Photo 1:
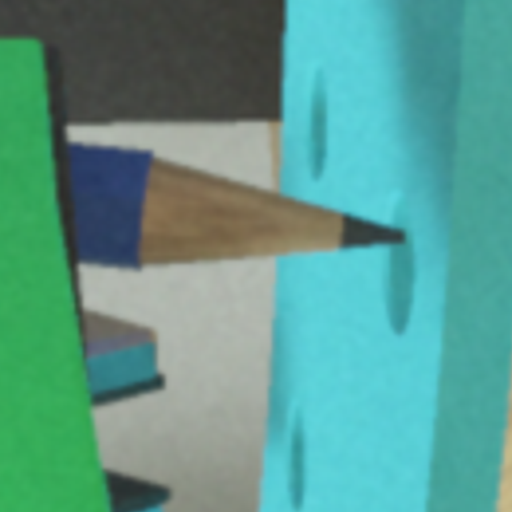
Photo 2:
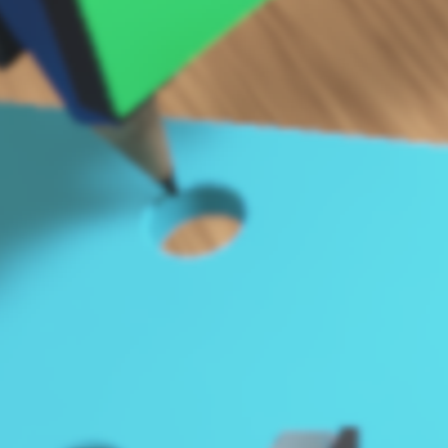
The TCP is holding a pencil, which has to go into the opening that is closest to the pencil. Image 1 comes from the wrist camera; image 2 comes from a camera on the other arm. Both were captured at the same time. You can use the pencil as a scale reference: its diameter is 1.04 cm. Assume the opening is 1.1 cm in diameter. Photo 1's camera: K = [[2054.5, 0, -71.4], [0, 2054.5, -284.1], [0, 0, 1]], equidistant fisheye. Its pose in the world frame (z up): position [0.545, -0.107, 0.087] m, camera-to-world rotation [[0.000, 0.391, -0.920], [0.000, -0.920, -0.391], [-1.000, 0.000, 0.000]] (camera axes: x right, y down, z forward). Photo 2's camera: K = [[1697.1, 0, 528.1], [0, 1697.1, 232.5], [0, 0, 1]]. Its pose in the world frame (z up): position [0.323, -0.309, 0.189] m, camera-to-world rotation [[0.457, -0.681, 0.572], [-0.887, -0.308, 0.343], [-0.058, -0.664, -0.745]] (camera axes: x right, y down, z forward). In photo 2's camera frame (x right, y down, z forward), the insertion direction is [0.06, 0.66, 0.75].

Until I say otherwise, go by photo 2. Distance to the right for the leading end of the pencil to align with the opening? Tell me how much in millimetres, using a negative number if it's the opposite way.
1.3
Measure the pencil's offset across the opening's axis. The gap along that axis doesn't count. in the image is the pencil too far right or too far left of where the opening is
too far left
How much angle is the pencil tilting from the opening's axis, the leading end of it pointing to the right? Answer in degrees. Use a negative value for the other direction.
9
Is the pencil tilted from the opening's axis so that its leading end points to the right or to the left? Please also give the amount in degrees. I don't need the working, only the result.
9° right
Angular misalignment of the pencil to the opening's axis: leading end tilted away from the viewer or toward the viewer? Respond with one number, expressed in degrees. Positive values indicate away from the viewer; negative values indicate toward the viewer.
8
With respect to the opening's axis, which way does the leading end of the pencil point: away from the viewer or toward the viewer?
Away
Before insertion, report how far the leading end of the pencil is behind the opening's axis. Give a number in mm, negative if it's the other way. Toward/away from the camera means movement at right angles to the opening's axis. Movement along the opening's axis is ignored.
4.4
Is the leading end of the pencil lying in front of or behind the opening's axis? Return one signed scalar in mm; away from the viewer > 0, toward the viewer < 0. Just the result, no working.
4.4
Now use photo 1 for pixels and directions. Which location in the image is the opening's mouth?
(397, 262)
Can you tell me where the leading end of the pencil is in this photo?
(405, 237)
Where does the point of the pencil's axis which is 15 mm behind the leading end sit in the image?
(216, 218)
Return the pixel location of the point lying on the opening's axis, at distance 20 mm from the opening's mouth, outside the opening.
(150, 269)
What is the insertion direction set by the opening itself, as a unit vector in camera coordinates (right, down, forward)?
[1.00, 0.00, 0.00]
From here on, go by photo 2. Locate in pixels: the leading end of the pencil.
(175, 193)
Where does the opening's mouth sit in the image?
(194, 217)
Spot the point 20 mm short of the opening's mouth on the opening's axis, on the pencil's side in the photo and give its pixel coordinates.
(156, 89)
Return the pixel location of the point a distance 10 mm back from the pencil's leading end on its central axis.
(145, 145)
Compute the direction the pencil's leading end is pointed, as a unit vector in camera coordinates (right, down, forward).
[0.15, 0.51, 0.85]
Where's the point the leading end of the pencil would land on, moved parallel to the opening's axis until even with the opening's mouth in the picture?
(175, 194)
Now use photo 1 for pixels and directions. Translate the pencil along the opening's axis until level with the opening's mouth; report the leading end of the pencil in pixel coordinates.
(408, 236)
